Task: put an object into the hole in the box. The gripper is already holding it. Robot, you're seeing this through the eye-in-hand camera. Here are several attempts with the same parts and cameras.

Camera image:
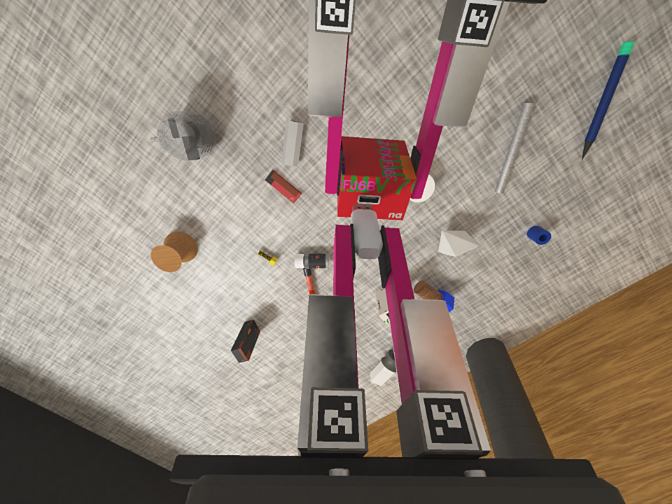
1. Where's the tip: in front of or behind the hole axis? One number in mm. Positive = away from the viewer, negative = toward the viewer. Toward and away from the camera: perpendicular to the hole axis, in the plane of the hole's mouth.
0.4
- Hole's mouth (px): (369, 199)
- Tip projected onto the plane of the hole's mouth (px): (361, 201)

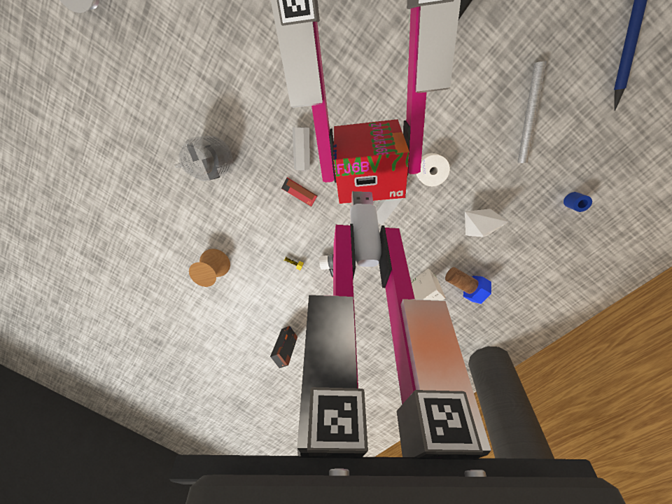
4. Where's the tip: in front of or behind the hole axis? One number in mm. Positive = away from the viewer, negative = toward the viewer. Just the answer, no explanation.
-1.8
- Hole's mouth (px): (366, 181)
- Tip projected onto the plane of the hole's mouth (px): (360, 179)

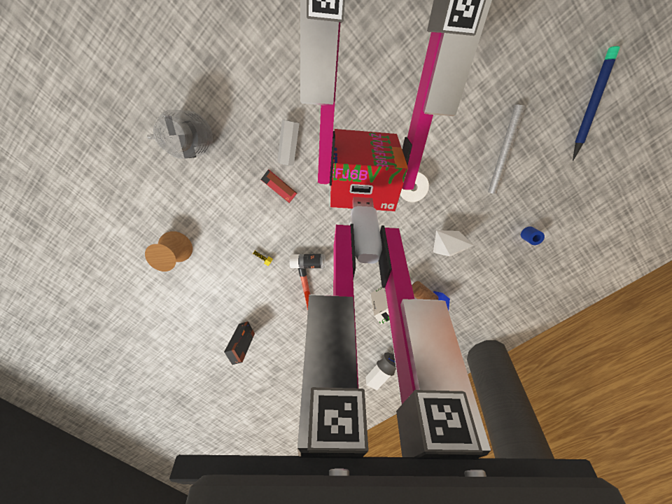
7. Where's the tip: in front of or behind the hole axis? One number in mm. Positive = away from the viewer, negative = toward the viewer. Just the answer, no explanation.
0.0
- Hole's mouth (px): (361, 189)
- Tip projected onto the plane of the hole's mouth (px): (361, 189)

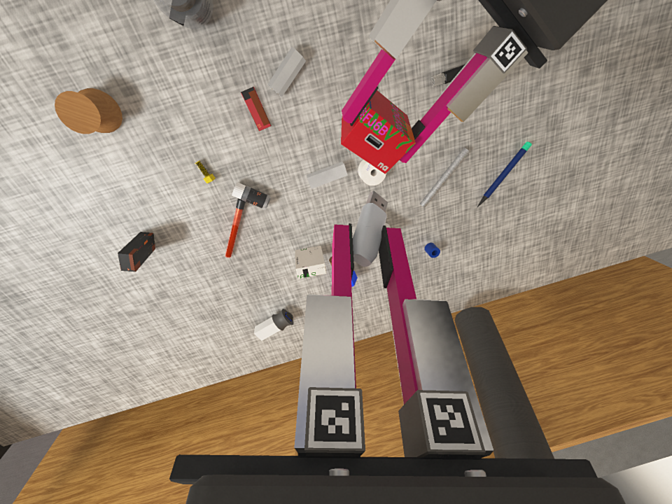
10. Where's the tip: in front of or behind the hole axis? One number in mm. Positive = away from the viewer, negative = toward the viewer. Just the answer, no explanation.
1.0
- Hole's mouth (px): (374, 141)
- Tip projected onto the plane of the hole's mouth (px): (372, 143)
